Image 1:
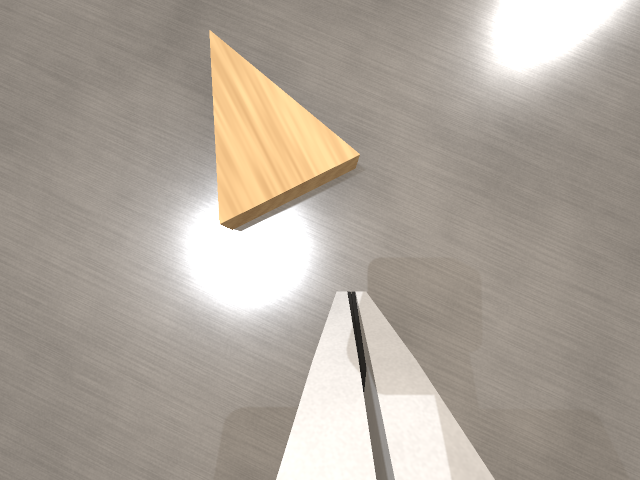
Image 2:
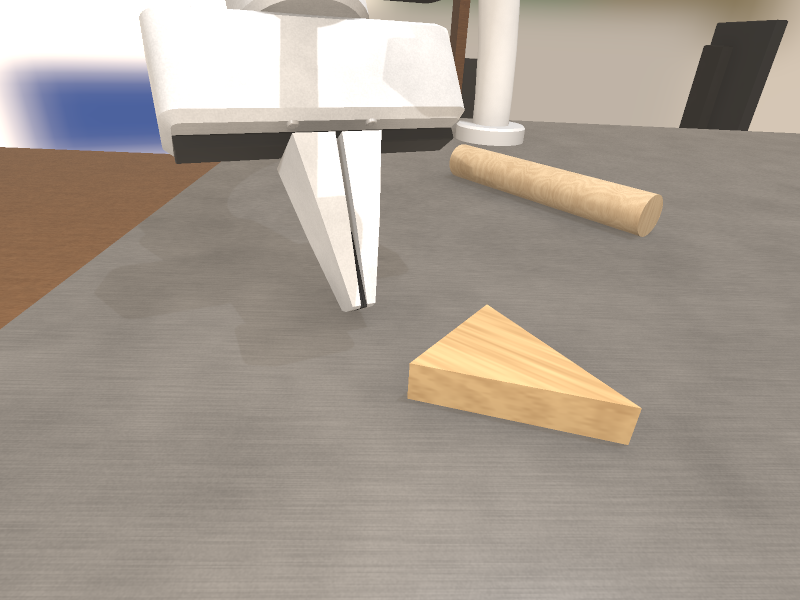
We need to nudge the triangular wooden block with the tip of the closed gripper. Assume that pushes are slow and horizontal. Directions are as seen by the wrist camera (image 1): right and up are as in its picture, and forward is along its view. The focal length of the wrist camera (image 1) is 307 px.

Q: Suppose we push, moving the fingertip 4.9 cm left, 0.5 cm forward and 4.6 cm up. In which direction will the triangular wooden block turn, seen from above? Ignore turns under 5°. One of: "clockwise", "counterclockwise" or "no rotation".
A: clockwise

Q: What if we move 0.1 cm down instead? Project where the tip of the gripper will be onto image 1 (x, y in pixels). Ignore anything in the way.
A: (350, 311)

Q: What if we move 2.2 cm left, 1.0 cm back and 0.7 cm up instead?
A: (287, 293)

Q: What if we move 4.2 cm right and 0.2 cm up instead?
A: (464, 302)

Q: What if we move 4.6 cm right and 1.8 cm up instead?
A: (475, 258)
